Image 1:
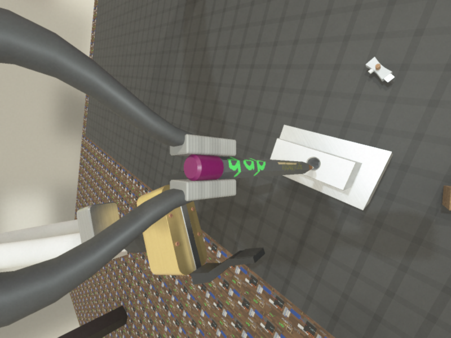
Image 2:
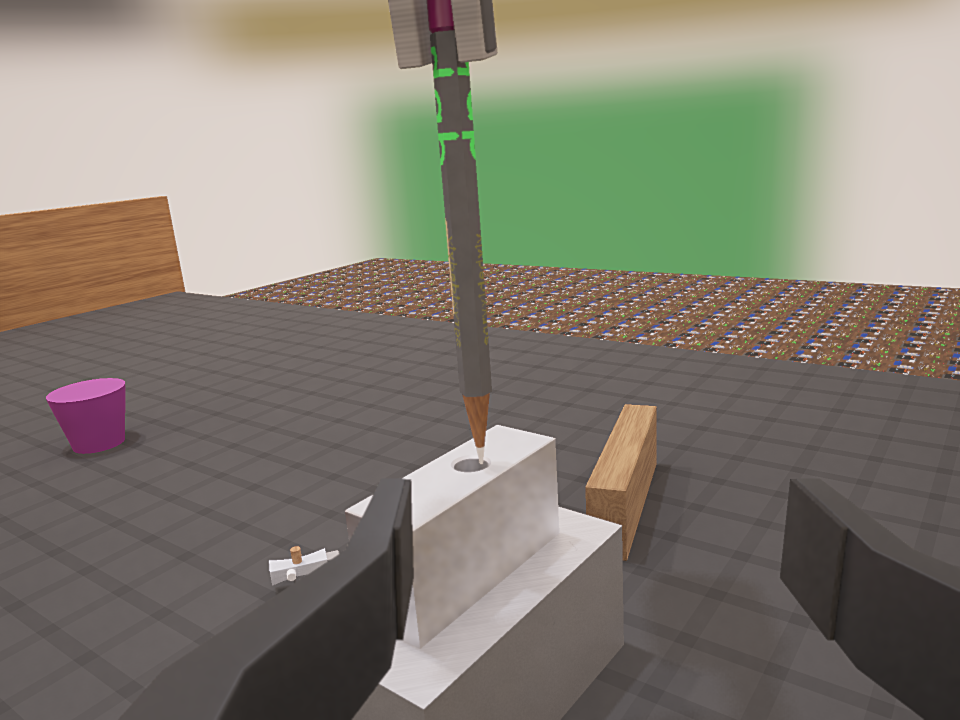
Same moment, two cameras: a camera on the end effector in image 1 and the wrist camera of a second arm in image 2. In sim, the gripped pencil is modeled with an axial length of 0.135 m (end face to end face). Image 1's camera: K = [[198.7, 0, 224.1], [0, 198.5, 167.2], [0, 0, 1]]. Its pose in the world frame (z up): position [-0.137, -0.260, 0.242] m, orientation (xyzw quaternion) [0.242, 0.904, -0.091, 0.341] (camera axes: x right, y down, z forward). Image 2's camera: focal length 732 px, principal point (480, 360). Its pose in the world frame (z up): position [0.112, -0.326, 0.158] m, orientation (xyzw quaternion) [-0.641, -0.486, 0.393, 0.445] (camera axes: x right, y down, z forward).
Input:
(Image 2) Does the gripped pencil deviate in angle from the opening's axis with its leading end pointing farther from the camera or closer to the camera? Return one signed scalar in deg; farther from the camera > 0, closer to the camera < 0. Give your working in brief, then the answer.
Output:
Leading end at (481, 463)
50 mm back along its center line: (469, 303)
If it were straight, that would be at (469, 303)
The difference has a component of 0.0 px closer to the camera
At about 0.77 px/mm, that's 0.0 / 0.77 = 0.0 mm
Its rear end leans asin(0.0 / 50) = 0° that way
Answer: 0
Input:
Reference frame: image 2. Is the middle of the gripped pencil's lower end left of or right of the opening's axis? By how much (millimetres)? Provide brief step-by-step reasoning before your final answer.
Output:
Leading end at (481, 463), opening at (470, 463)
Gap along the axis ≈ 0.2 mm
Pushed straight in, it lands at (481, 463)
Its miss has a component of 10.5 px right
Scale that way ≈ 3.27 px/mm
Offset = 10.5 / 3.27 = 3.2 mm
Answer: 3.2 mm right
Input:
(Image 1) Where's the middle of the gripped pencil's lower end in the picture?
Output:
(313, 167)
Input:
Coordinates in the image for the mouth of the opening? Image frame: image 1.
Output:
(313, 163)
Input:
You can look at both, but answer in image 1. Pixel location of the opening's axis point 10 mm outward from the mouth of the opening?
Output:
(309, 163)
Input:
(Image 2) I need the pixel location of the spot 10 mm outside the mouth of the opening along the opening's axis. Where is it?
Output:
(468, 433)
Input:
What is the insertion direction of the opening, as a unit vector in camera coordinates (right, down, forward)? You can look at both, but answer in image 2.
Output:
[0.07, 0.95, 0.29]
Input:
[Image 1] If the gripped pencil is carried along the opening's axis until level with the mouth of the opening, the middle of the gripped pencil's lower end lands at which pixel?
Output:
(313, 167)
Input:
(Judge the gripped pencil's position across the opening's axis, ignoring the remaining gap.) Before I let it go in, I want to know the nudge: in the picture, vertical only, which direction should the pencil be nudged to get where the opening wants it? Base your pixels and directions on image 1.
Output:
Up
